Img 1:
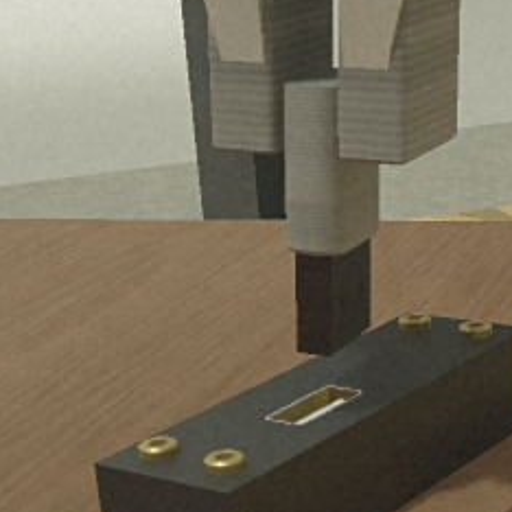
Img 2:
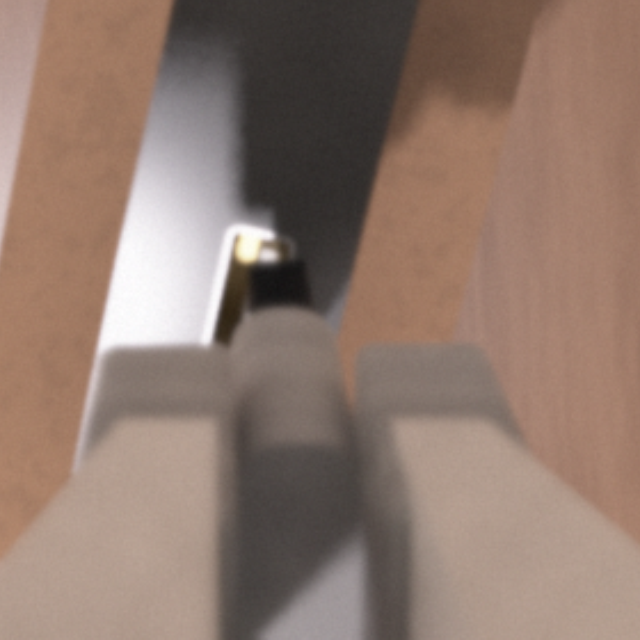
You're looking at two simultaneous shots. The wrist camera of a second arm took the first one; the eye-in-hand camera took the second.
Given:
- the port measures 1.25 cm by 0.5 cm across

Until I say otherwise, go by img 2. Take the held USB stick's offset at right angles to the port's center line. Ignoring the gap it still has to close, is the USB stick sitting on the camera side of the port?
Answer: Yes
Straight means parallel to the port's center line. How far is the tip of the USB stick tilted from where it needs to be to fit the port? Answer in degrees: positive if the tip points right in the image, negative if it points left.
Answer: -4°
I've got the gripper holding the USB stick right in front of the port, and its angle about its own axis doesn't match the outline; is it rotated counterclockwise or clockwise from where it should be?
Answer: It's rotated 12° counterclockwise from where it should be.
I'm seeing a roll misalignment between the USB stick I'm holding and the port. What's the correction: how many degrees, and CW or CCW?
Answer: 12° CW
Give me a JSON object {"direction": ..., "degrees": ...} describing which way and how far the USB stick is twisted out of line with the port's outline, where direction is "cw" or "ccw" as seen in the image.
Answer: {"direction": "ccw", "degrees": 12}
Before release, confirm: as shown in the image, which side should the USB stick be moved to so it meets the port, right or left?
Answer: Left
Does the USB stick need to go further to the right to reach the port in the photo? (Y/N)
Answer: N
